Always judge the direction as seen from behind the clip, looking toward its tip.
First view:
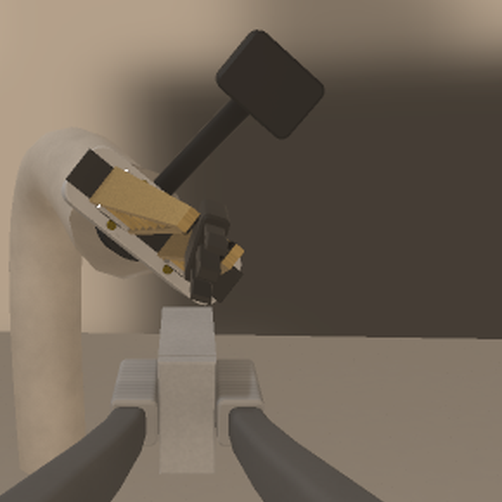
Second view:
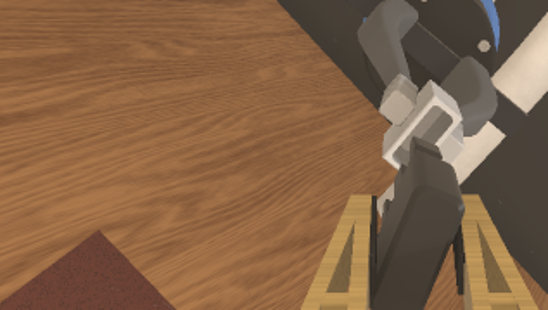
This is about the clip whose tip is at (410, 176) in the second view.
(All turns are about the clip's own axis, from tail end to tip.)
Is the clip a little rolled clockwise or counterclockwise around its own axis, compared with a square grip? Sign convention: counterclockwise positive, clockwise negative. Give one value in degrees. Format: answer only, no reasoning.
-23
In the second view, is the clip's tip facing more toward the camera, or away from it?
away
